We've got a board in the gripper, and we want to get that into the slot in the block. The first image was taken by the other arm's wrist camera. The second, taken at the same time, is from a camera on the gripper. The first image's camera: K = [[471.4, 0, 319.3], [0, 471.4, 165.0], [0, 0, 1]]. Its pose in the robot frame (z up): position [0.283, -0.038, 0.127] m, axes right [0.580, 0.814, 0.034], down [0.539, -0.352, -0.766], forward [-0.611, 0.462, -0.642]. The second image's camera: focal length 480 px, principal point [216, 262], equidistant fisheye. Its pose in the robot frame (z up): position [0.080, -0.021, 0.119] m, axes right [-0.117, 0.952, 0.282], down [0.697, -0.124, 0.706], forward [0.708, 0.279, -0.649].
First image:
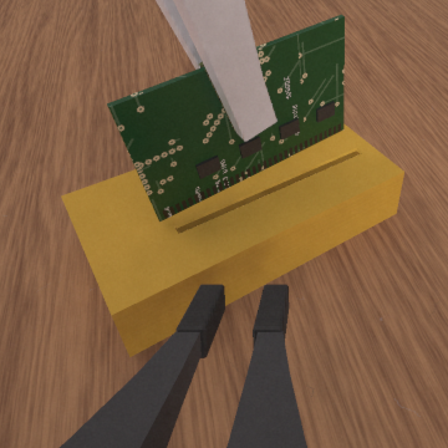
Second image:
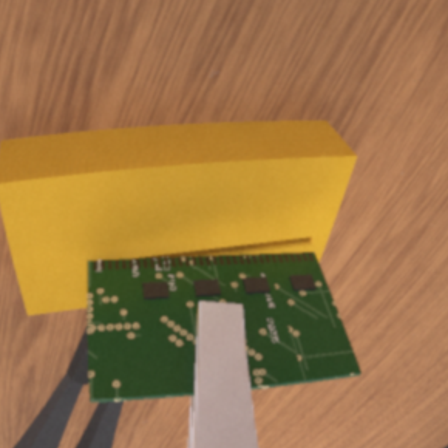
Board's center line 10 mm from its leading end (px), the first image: [254, 148]
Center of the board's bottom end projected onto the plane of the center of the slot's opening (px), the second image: [200, 244]
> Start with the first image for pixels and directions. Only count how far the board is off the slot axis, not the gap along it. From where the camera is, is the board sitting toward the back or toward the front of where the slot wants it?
back
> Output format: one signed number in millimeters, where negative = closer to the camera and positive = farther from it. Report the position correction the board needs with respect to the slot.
-1.7
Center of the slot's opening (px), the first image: [277, 186]
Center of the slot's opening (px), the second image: [213, 252]
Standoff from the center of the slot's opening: 5.5 mm
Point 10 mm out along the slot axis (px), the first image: [276, 162]
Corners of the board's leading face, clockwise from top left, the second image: [91, 259], [310, 251], [309, 254], [92, 263]
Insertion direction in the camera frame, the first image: [-0.03, 0.77, 0.64]
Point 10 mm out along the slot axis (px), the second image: [222, 276]
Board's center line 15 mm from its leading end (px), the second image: [214, 297]
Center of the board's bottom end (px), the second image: [205, 257]
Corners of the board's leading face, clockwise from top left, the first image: [162, 216], [338, 129], [341, 131], [164, 220]
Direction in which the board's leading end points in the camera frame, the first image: [0.03, 0.70, 0.71]
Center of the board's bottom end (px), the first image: [258, 171]
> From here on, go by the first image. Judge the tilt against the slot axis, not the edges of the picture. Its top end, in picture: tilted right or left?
left
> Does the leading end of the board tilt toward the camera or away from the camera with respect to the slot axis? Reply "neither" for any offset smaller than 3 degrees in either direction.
Away
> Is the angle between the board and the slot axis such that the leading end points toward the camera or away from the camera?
Away
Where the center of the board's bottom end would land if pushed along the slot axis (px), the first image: [259, 183]
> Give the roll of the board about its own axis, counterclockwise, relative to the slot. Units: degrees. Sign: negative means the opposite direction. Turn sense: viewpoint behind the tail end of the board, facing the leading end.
0
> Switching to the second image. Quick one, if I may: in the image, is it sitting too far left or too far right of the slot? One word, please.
left
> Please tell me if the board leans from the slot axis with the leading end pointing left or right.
Right
